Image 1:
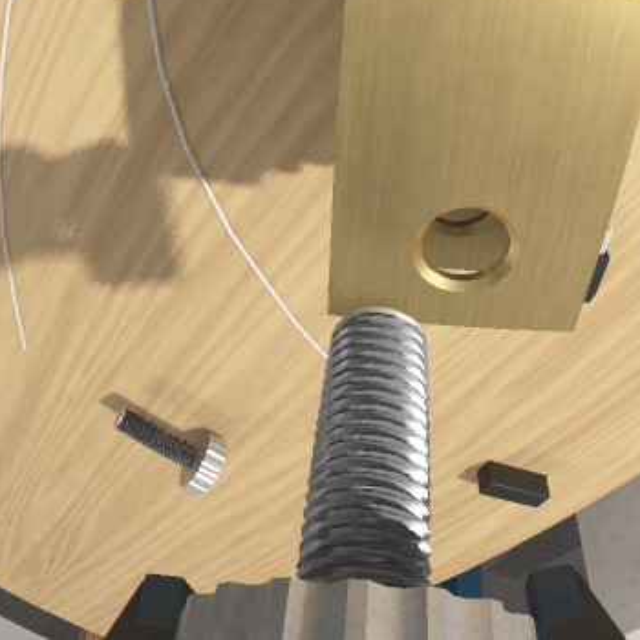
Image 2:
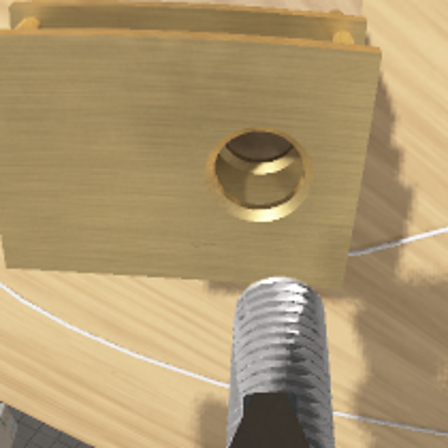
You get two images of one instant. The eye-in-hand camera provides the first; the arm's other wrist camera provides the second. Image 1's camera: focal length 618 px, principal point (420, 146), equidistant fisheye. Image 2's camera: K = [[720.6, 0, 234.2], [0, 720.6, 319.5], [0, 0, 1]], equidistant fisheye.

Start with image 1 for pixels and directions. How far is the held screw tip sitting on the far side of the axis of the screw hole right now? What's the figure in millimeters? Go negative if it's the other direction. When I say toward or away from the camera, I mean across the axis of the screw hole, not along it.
3.5
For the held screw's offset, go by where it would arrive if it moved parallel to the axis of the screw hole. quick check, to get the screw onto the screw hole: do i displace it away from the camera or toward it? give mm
toward the camera, 3.5 mm
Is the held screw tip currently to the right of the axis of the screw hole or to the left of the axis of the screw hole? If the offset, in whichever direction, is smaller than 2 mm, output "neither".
Left
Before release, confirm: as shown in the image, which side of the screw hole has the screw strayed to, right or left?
Left
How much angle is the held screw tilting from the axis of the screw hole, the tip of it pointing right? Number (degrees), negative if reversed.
0.1
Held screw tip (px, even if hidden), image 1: (379, 340)
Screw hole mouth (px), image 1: (465, 250)
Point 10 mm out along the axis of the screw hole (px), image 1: (469, 277)
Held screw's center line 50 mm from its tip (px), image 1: (364, 566)
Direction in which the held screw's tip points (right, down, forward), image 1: [0.00, -0.43, 0.90]
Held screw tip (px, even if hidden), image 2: (279, 310)
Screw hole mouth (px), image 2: (259, 175)
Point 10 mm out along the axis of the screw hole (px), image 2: (258, 197)
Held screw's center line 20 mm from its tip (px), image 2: (280, 374)
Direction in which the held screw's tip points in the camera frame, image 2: [0.04, -0.65, 0.76]
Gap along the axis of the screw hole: 26.0 mm
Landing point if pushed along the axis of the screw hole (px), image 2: (277, 243)
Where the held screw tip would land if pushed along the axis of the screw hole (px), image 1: (384, 264)
